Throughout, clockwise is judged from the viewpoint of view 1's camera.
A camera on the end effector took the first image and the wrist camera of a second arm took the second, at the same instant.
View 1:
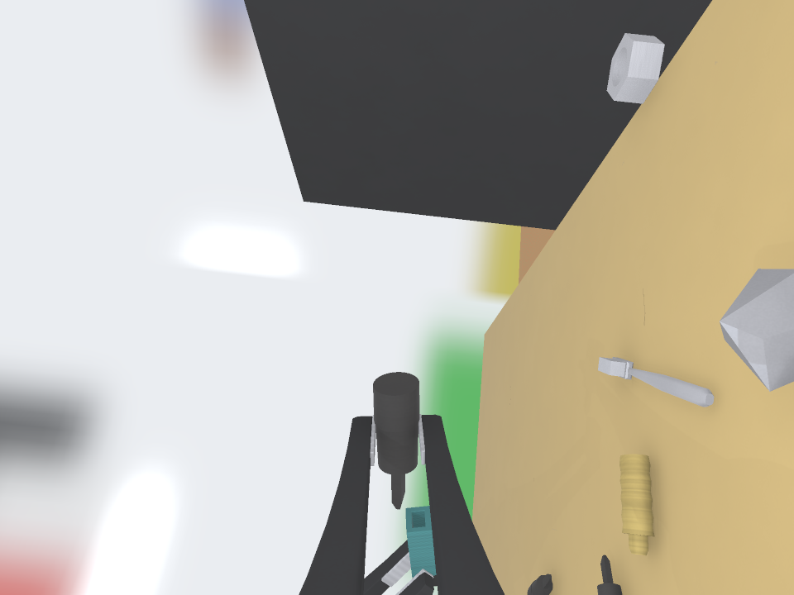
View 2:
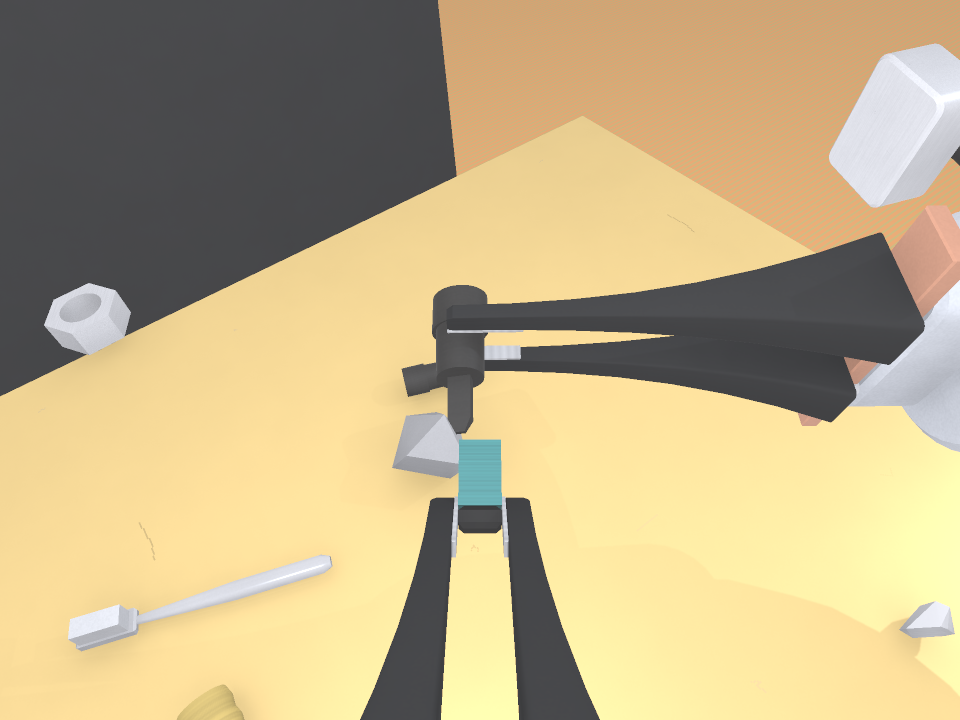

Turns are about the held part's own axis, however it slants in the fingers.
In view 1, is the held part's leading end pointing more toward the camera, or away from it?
Away

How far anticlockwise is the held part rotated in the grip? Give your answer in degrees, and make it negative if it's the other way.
-12.3

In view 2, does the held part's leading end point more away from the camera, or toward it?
Toward
